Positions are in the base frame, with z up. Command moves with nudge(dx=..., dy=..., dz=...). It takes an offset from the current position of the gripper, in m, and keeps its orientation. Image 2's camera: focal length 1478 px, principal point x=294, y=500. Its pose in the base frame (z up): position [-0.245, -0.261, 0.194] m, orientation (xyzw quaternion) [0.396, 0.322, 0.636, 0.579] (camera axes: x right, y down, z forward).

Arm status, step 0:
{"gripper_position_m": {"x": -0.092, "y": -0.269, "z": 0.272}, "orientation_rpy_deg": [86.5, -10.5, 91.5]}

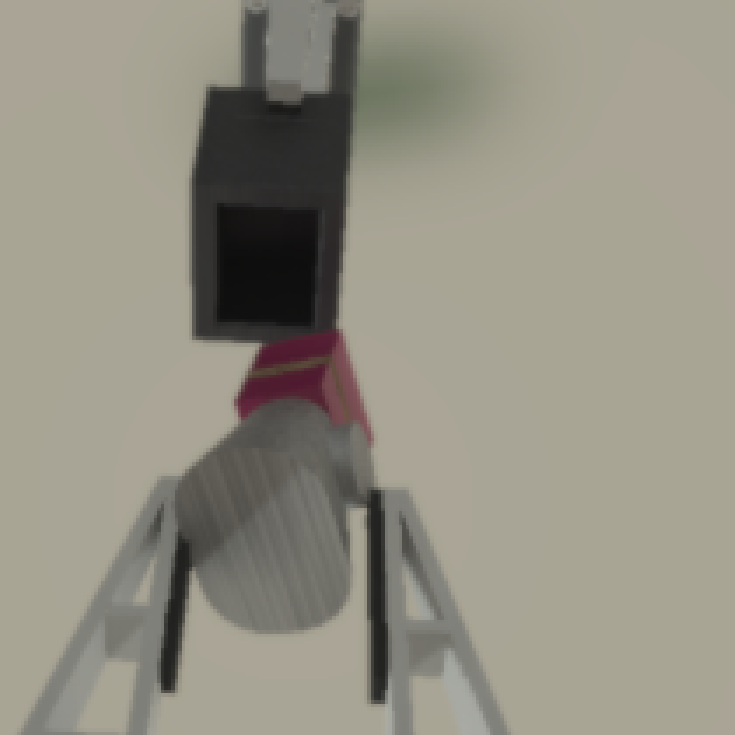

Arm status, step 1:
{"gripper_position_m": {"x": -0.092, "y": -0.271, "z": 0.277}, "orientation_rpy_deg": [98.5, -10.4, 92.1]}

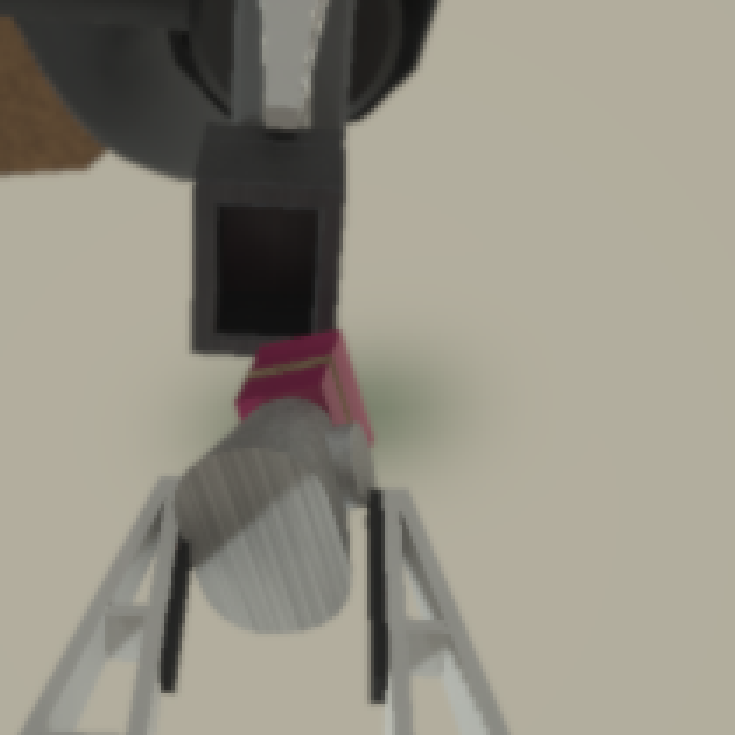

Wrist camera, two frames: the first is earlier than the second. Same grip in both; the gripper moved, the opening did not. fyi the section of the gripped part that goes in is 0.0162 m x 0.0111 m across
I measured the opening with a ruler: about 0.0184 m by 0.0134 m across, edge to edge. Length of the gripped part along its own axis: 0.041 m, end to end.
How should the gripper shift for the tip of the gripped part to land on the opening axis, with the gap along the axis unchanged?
nudge(dx=0.000, dy=-0.006, dz=-0.013)
